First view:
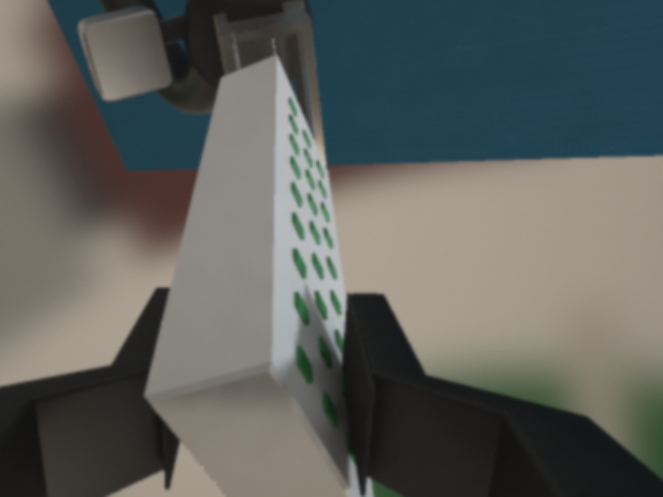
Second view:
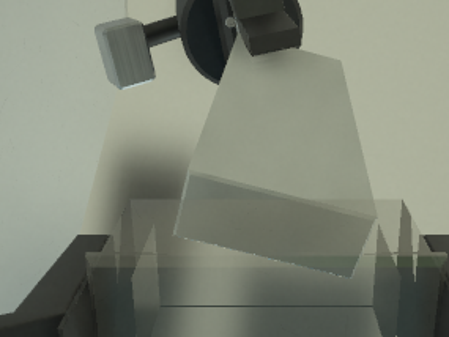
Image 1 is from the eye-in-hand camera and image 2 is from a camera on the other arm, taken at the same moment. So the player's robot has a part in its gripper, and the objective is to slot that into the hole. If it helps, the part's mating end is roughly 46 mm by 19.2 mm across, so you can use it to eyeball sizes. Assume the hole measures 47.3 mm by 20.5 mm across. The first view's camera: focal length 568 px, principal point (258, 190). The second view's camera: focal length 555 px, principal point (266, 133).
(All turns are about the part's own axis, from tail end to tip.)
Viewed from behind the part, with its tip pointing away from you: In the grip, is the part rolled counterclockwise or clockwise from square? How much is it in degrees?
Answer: counterclockwise, 24 degrees
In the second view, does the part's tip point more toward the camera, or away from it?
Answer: toward
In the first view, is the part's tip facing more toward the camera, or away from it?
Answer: away
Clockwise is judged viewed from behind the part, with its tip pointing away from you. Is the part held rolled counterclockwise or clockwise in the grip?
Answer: counterclockwise
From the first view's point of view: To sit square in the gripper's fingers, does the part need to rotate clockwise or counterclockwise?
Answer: clockwise
